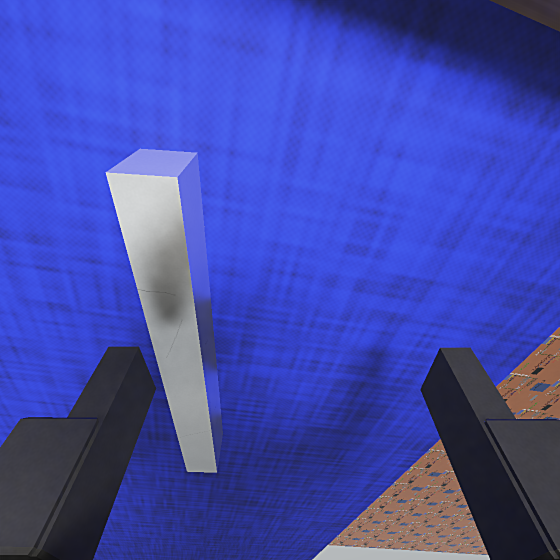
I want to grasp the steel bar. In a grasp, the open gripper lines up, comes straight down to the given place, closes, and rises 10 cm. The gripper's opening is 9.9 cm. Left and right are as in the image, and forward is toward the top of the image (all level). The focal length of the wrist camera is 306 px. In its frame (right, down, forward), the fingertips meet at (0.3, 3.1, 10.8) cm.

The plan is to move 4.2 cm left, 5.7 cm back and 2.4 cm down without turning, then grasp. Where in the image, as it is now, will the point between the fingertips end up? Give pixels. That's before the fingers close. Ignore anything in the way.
(205, 397)

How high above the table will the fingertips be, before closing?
1.8 cm

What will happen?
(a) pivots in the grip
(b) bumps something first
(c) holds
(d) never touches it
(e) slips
c

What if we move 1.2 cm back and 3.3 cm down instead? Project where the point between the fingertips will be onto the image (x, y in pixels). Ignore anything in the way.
(286, 323)

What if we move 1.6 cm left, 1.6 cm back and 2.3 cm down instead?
(250, 347)

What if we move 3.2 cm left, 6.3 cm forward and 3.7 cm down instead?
(192, 153)

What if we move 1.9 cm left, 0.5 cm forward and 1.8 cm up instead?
(226, 406)
